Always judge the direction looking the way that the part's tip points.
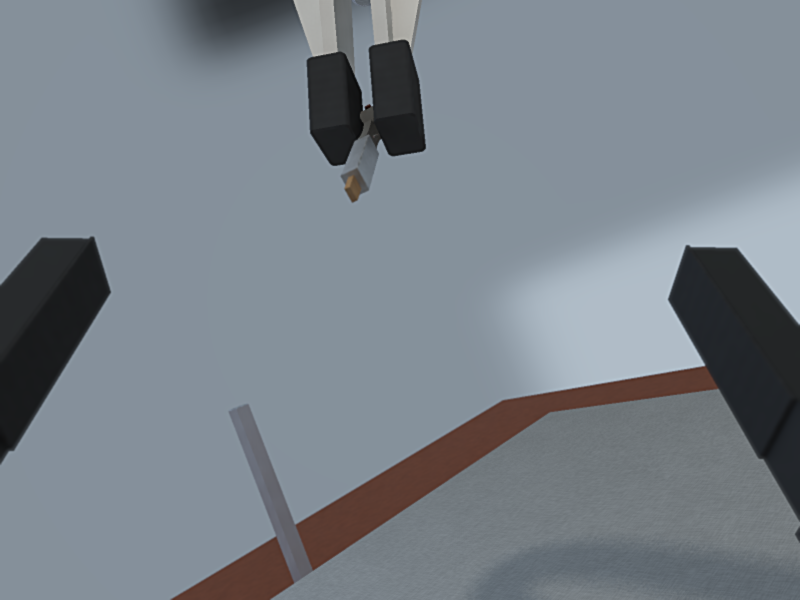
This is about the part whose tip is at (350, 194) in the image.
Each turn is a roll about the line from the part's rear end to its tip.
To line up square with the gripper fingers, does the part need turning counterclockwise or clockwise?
Counterclockwise
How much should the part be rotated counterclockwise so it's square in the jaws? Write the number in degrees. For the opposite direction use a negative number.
16
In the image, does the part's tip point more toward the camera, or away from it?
Toward
